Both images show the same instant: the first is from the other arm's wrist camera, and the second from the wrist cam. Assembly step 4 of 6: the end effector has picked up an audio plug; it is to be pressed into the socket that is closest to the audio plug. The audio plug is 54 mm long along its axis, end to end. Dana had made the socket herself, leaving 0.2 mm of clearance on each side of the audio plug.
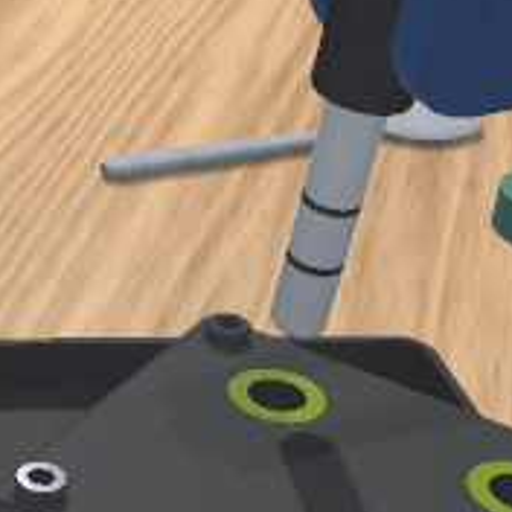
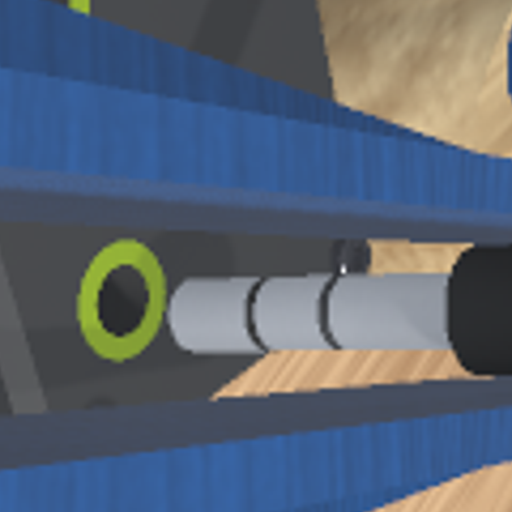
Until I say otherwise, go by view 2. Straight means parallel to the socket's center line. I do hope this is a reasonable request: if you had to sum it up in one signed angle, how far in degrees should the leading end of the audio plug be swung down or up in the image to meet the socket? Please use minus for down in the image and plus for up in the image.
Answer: +8.0°
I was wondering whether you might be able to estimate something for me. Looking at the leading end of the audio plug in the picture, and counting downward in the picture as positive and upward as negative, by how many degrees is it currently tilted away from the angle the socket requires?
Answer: +8.0°
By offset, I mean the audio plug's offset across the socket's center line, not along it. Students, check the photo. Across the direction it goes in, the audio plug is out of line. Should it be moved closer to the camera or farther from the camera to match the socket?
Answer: Farther
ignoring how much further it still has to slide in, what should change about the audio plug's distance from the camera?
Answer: make it farther
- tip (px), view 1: (296, 325)
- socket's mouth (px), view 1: (277, 395)
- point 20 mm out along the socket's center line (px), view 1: (304, 235)
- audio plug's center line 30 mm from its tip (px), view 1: (362, 88)
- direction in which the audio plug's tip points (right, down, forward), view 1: [-0.14, 0.83, 0.54]
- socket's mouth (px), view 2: (123, 300)
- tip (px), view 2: (185, 315)
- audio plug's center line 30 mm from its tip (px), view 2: (478, 310)
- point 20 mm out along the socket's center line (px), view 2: (298, 328)
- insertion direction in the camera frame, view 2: [-0.89, -0.14, 0.44]
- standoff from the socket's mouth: 8.5 mm
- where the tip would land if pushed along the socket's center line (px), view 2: (112, 303)
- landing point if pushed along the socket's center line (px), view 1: (284, 391)
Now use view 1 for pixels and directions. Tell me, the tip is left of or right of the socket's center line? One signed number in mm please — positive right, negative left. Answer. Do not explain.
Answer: +0.8
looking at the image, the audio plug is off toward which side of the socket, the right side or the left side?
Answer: the right side
